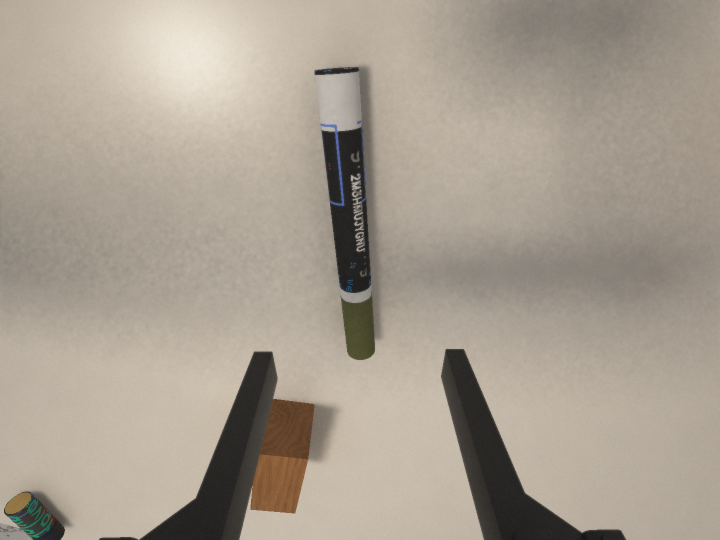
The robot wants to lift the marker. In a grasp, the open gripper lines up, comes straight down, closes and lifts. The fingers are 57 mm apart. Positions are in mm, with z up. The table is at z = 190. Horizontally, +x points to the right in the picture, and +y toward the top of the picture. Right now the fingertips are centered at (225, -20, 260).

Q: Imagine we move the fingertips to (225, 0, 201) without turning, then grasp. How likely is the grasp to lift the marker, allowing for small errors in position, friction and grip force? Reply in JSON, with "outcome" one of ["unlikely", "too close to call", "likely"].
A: {"outcome": "too close to call"}

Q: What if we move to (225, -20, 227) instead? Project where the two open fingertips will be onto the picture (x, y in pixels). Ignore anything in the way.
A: (290, 305) and (426, 303)

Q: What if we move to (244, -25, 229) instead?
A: (337, 317) and (471, 315)
